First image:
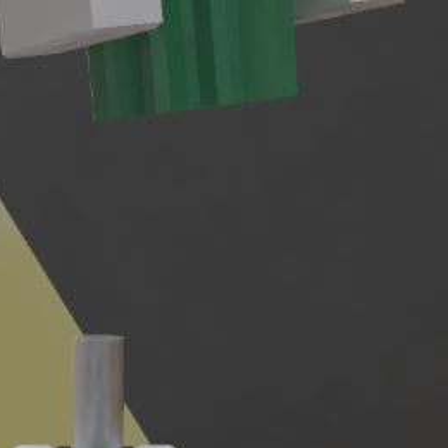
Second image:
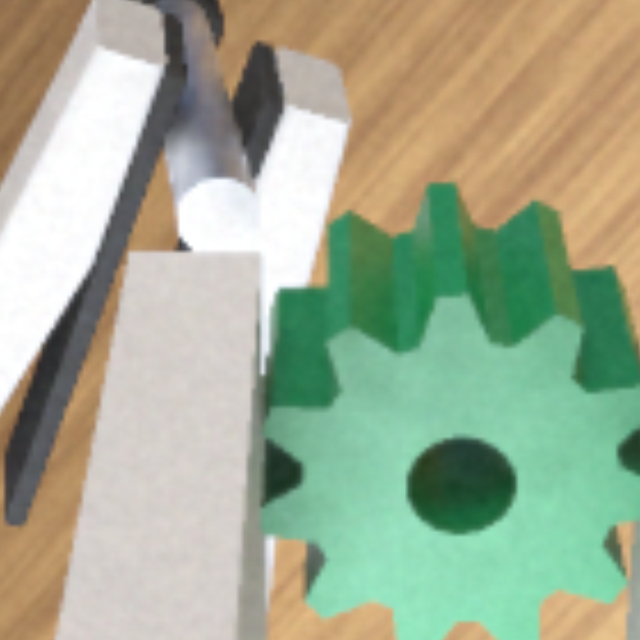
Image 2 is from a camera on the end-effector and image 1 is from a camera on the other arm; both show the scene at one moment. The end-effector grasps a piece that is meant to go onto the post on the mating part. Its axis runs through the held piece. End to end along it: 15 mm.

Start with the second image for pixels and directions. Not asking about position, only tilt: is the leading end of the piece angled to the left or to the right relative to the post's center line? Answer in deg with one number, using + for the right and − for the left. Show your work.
Leading end at x=449, y=357
10 mm back along its center line: x=457, y=443
If it were straight, that would be at x=483, y=440
The difference has a component of 25.5 px to the left
At about 20.02 px/mm, that's 25.5 / 20.02 = 1.3 mm
Its back end leans asin(1.3 / 10) = 7° that way, so its leading end points to the right
So: 7
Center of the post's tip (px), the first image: x=98, y=338
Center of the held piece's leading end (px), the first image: x=194, y=107
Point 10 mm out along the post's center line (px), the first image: x=99, y=237
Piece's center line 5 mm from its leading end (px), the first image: x=190, y=55
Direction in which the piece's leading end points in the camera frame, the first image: [0.12, 0.96, 0.24]
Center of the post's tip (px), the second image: x=220, y=218
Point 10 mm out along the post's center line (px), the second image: x=235, y=281
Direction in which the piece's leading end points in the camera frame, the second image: [0.00, -0.48, 0.88]
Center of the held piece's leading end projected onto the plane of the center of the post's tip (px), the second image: x=387, y=206
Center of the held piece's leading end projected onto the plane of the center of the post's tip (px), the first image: x=189, y=333

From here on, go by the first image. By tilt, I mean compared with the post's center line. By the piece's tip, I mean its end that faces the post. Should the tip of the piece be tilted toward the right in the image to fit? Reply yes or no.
no

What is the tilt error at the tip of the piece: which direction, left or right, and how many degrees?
Right, 6°
